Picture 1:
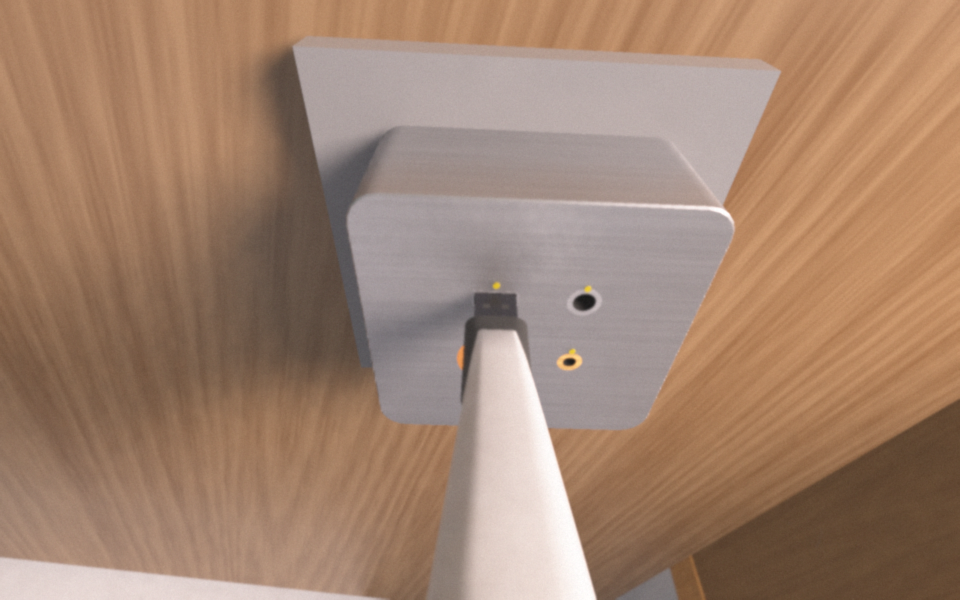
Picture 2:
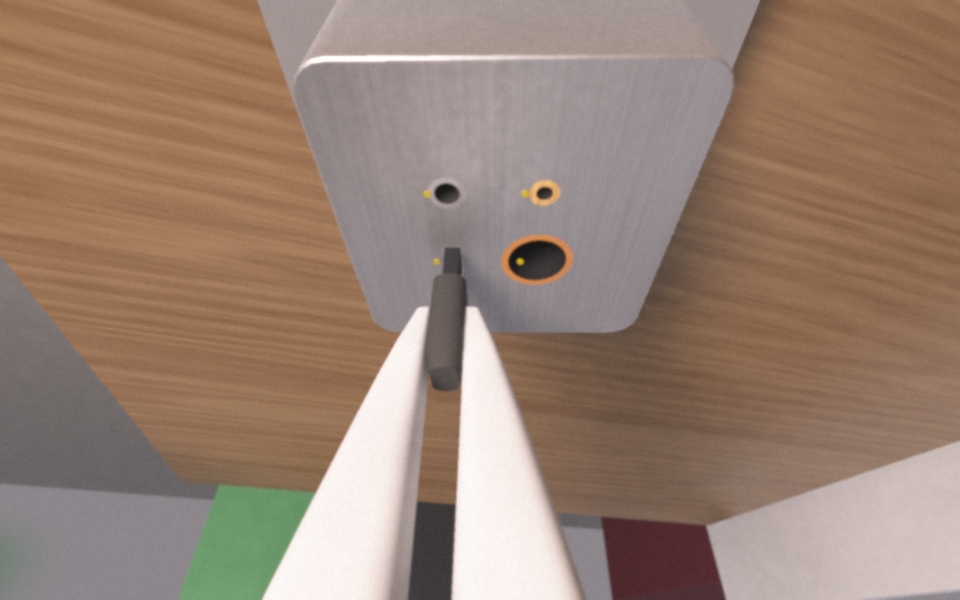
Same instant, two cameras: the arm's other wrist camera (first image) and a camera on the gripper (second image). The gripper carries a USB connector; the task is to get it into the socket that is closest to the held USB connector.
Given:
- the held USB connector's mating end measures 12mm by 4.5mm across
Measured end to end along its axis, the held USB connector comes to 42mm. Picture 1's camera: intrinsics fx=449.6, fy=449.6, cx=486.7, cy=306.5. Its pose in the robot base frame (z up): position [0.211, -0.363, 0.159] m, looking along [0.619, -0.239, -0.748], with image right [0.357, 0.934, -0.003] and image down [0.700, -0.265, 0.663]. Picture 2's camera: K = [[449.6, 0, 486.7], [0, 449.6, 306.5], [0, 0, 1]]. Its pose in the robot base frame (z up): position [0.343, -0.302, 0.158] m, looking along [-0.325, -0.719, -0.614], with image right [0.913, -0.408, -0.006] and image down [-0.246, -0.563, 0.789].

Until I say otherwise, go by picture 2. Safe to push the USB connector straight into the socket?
Yes. It's lined up and straight, so guide it straight in.
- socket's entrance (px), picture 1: (495, 299)
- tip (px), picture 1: (495, 299)
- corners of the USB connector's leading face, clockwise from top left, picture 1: (474, 292), (516, 294), (515, 305), (474, 304)
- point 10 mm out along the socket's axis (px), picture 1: (495, 322)
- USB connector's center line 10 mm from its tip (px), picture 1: (495, 322)
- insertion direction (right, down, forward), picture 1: [0.00, -0.66, 0.75]
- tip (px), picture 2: (453, 261)
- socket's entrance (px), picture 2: (453, 261)
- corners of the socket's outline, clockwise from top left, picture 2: (444, 247), (460, 247), (462, 274), (447, 274)
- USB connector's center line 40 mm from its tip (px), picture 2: (445, 373)
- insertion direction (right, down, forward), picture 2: [0.01, -0.79, 0.61]
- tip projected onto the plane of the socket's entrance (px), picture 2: (453, 261)
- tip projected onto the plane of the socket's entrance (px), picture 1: (495, 298)
